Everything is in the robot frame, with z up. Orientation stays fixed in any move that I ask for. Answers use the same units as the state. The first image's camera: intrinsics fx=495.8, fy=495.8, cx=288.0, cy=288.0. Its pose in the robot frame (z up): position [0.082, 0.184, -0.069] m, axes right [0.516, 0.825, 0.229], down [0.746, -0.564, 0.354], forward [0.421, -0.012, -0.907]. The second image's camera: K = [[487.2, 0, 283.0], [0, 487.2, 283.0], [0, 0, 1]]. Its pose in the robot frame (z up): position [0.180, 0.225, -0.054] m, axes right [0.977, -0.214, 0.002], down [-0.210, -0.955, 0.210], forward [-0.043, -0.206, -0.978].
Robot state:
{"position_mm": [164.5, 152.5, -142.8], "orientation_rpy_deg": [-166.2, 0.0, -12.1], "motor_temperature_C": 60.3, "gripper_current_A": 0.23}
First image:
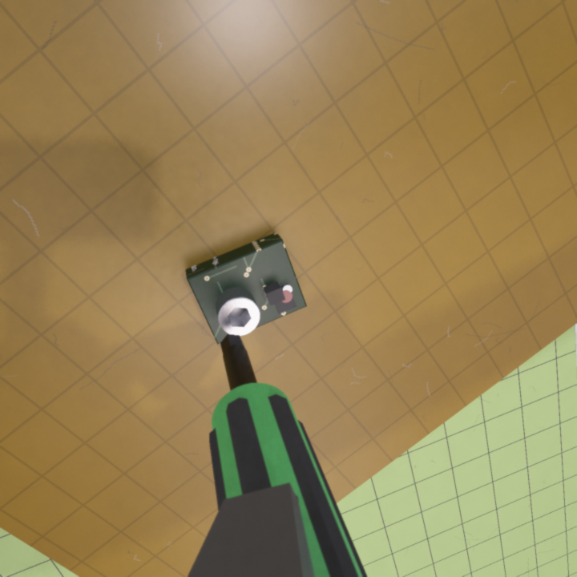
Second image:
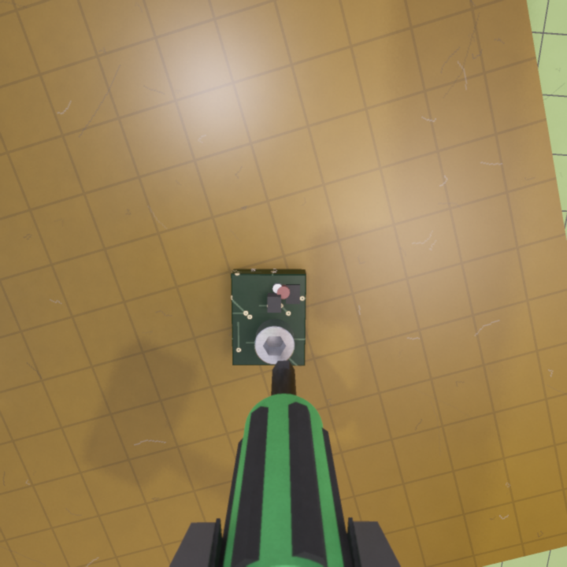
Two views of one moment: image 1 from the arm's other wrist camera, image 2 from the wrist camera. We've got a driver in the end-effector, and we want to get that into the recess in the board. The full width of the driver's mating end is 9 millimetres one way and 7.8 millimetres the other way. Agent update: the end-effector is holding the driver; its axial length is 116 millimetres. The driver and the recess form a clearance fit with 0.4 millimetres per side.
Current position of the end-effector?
[164.5, 152.5, -142.8]
